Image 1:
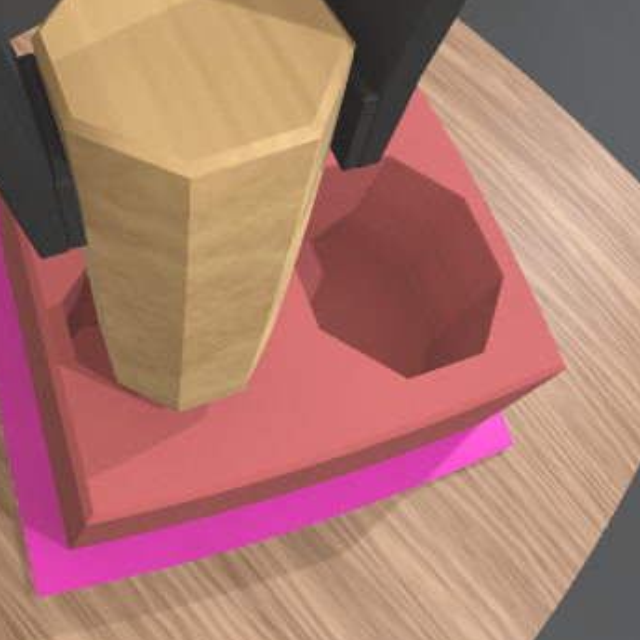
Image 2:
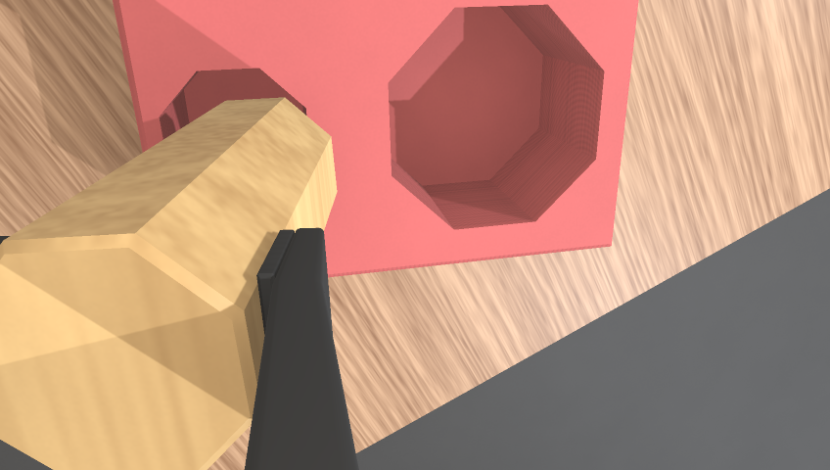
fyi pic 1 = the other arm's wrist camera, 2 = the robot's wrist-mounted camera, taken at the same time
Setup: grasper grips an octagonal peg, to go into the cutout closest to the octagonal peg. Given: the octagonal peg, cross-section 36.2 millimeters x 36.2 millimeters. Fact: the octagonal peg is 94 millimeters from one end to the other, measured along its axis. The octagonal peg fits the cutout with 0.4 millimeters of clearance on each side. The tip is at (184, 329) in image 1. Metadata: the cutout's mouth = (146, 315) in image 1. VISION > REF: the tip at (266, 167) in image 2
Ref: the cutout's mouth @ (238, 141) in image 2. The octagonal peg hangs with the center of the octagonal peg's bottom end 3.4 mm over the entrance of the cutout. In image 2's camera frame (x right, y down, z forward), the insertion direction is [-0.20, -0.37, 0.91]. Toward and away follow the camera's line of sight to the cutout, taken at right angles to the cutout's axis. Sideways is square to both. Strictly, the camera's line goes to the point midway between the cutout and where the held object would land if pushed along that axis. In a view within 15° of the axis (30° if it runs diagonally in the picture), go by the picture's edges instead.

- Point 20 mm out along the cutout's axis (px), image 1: (161, 275)
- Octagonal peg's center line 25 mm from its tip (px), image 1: (187, 282)
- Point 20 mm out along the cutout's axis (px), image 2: (232, 161)
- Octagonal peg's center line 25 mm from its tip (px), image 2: (243, 197)
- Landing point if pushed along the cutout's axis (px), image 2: (266, 163)
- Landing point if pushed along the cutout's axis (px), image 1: (181, 335)
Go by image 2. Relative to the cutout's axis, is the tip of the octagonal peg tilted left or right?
Right
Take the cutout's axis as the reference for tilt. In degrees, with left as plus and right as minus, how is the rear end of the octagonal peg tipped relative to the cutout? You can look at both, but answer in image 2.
+11°
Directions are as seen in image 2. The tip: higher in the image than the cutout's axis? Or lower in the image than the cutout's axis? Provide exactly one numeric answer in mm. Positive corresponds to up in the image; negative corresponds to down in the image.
-6.5
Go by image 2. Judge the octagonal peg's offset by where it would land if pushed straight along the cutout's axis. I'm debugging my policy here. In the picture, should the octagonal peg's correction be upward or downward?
Upward
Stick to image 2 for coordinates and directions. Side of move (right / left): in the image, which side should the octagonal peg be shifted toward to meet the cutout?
Left
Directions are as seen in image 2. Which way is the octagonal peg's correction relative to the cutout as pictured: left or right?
Left
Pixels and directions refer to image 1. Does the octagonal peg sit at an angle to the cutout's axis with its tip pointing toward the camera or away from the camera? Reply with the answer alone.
Away
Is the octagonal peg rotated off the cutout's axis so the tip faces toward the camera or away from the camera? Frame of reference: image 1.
Away
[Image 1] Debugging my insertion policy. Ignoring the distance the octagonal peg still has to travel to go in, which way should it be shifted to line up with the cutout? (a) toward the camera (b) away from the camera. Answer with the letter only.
b
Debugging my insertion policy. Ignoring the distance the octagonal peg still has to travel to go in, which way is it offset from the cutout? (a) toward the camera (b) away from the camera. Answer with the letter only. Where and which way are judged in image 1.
a
